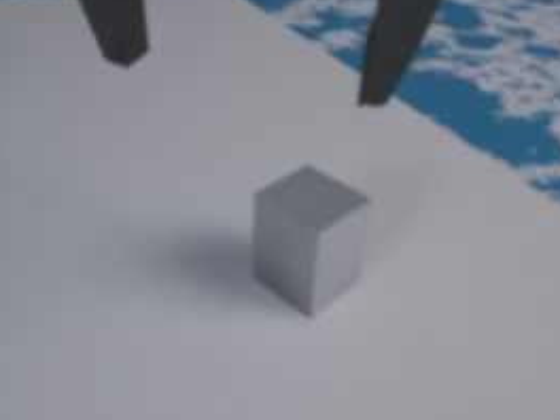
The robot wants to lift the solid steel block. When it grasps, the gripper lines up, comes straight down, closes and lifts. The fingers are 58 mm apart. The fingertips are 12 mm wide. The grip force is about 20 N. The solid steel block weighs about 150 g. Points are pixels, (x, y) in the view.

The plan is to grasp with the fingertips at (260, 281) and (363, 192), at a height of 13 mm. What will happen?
It's held firmly, and lifts cleanly.
